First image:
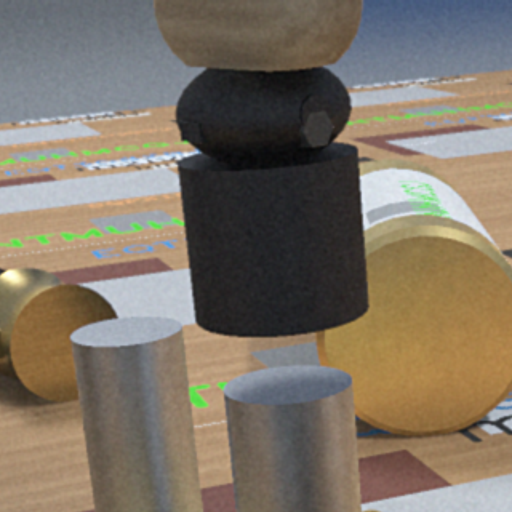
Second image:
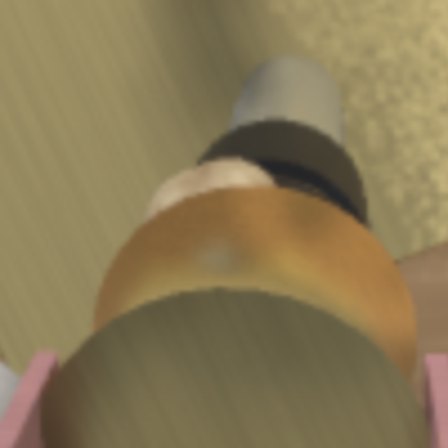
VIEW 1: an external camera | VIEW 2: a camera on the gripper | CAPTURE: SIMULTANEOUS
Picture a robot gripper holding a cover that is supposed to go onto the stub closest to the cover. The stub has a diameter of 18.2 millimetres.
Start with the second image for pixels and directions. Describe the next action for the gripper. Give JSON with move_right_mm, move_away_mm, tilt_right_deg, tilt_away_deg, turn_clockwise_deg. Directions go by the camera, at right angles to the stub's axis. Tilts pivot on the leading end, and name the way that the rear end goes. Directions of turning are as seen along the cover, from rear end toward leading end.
{"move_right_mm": -0.1, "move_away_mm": 0.0, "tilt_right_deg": 0, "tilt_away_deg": 0, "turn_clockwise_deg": 0}
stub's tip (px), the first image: x=287, y=384
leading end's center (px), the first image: x=282, y=314
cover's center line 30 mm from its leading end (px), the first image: x=261, y=91
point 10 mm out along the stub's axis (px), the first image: x=281, y=315
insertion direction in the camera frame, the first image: [0.06, 0.93, 0.36]
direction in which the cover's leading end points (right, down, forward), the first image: [0.07, 0.93, 0.36]
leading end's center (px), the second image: x=276, y=207
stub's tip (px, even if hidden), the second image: x=278, y=187
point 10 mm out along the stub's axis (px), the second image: x=275, y=207
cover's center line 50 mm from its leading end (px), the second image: x=253, y=349
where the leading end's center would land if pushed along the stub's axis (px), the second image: x=279, y=187
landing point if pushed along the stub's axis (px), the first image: x=288, y=384
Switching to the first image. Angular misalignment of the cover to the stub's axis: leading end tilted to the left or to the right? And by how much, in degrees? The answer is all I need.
0°
